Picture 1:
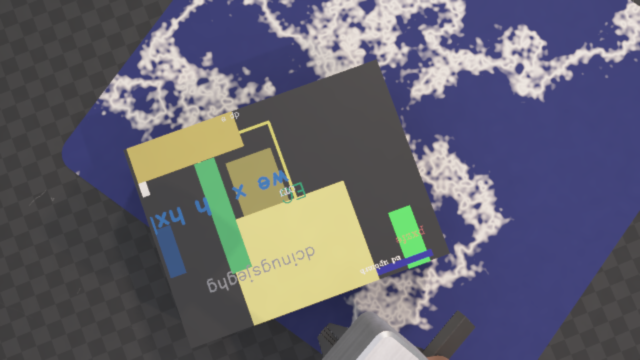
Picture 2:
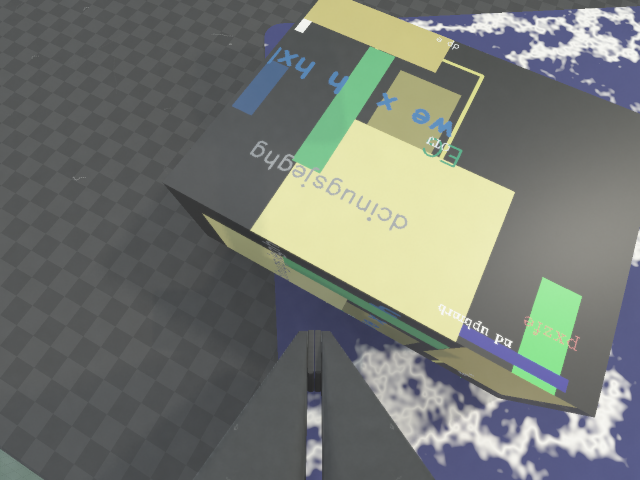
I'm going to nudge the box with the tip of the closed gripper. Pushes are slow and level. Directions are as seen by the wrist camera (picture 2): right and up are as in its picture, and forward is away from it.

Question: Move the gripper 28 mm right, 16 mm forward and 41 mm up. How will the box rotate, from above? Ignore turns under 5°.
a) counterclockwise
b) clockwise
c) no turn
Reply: c

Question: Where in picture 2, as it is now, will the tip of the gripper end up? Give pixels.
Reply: [385, 221]

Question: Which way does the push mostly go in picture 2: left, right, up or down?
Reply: up

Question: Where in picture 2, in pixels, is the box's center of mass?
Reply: [407, 186]

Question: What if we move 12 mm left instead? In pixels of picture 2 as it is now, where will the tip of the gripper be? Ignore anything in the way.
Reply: [279, 339]

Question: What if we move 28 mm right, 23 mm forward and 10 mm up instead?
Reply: [381, 298]

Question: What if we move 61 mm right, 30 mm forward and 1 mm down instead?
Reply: [454, 320]

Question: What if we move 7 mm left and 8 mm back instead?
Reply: [293, 347]

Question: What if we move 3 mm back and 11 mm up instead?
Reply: [314, 309]
